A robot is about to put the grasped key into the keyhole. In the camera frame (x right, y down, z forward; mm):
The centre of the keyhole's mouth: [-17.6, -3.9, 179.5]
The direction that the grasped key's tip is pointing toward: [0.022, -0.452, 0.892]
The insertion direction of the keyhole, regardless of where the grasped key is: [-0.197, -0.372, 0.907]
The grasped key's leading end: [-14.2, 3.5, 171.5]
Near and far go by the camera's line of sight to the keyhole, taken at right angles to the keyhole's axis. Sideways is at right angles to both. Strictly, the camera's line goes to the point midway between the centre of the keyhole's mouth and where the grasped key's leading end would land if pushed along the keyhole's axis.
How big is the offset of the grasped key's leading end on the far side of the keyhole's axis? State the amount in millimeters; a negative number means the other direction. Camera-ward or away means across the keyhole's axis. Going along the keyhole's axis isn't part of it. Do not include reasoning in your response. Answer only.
+4

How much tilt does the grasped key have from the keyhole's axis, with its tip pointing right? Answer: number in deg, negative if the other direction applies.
+13

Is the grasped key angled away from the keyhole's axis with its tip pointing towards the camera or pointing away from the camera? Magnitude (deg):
towards, 1°
